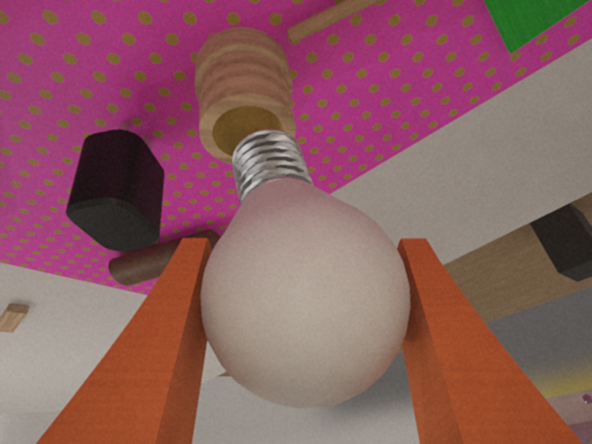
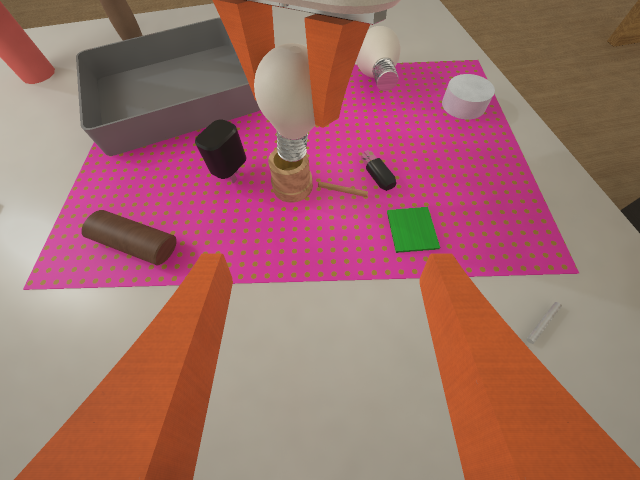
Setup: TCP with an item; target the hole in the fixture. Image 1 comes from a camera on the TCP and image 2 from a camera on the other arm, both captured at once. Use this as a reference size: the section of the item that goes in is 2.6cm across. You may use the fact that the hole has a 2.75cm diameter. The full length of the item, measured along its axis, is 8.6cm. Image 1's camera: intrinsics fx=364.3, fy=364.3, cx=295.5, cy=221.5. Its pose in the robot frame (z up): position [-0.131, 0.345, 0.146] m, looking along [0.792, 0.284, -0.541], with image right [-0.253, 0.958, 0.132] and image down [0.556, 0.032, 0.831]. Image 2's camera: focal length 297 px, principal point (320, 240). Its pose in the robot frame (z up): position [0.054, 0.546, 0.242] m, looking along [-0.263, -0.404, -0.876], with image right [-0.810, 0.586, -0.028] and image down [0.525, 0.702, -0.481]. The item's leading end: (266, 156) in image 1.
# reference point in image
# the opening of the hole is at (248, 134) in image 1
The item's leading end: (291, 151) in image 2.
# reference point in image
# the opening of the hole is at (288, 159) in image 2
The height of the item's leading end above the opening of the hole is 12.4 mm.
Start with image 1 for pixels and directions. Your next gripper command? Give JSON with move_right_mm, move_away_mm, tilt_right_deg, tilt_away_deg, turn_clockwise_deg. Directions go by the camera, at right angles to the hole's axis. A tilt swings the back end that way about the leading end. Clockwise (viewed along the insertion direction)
{"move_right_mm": -5.7, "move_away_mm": 0.4, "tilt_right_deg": -6, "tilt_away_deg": 6, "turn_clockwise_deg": 0}
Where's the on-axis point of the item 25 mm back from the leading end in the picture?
(279, 205)
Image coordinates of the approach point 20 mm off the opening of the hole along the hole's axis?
(252, 173)
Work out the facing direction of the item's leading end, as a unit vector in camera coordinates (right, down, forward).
[-0.23, -0.76, 0.61]
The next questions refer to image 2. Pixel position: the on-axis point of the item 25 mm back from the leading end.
(292, 128)
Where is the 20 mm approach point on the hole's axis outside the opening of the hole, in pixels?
(285, 142)
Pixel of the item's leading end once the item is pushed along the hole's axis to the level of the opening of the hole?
(293, 161)
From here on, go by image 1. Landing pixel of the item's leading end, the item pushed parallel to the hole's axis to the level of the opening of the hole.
(263, 132)
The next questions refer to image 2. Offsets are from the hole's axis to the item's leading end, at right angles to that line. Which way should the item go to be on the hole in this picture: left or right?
left
